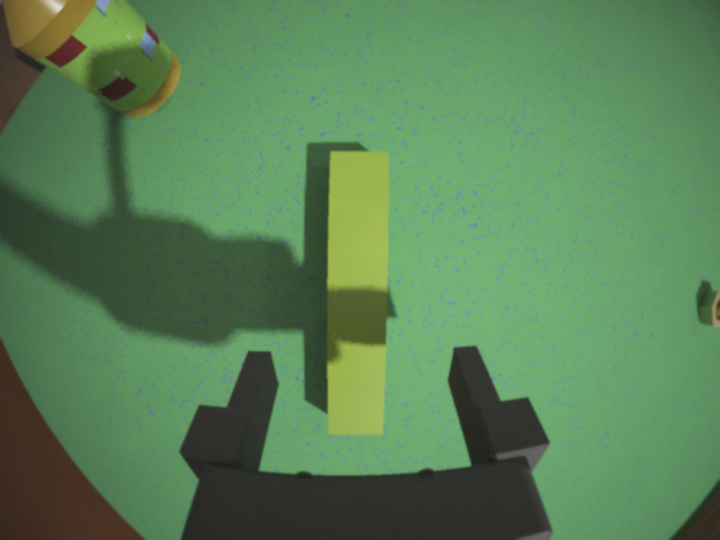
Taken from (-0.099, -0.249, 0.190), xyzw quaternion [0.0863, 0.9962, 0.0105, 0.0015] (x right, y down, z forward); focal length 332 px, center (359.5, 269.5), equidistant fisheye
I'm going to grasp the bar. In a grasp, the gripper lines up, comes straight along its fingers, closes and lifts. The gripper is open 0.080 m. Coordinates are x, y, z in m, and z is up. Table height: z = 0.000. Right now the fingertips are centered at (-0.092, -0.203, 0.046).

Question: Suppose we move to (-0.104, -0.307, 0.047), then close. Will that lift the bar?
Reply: No

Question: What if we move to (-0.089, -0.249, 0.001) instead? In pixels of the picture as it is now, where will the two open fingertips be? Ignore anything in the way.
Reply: (275, 267) and (413, 264)

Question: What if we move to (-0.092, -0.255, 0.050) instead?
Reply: (251, 254) and (435, 250)

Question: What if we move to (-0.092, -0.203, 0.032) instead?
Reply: (282, 357) and (442, 354)

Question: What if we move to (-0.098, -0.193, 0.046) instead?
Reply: (292, 384) and (463, 378)

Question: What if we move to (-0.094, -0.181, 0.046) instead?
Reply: (289, 408) and (457, 403)

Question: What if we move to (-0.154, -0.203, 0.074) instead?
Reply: (418, 363) and (593, 344)
